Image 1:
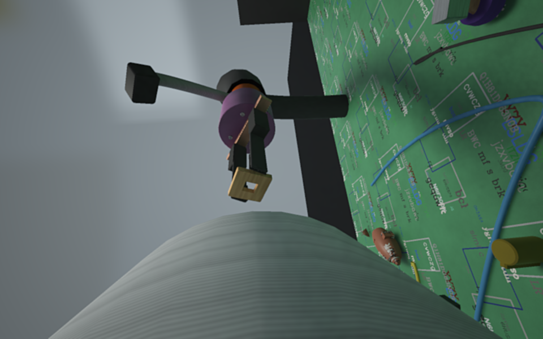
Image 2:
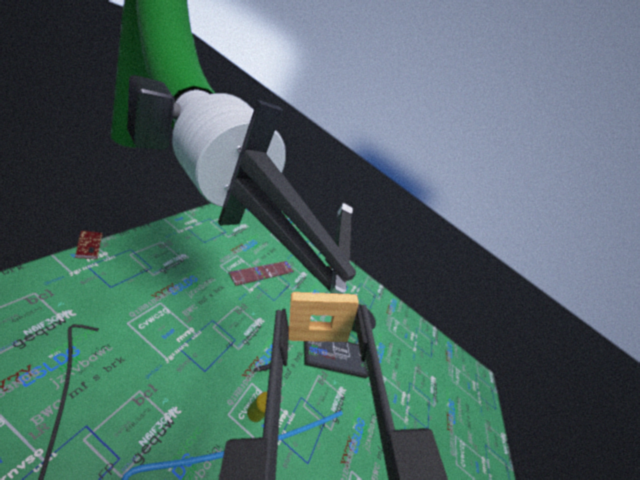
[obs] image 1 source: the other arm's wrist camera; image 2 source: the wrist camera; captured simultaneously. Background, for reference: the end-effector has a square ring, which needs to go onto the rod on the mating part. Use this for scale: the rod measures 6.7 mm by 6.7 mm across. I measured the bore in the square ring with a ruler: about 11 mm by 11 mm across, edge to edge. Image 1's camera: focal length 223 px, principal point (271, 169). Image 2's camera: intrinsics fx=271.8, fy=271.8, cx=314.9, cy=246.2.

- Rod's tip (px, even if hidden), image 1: (252, 215)
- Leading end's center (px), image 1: (249, 187)
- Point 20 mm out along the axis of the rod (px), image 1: (251, 195)
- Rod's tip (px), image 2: (337, 293)
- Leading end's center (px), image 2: (321, 314)
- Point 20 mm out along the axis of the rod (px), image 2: (335, 319)
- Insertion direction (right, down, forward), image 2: [0.13, -0.53, 0.84]
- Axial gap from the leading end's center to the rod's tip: 22 mm
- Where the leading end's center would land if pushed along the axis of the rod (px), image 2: (325, 285)
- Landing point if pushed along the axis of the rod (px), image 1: (250, 210)
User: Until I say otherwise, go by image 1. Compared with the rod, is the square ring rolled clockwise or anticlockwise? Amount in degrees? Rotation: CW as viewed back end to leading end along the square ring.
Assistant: Anticlockwise, 21 degrees
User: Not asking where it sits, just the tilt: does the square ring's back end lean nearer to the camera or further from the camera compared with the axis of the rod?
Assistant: Further
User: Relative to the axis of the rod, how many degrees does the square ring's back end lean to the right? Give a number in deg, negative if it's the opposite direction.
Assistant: 1
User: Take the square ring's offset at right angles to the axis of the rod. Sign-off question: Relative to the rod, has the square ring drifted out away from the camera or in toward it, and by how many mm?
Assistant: In toward the camera, 9 mm
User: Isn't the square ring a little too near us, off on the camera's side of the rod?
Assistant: Yes
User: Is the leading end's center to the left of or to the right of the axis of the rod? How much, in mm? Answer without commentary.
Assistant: Left, 1 mm
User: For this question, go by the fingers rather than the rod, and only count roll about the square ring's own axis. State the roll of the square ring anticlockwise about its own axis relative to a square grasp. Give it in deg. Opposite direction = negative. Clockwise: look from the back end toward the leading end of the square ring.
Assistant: -8
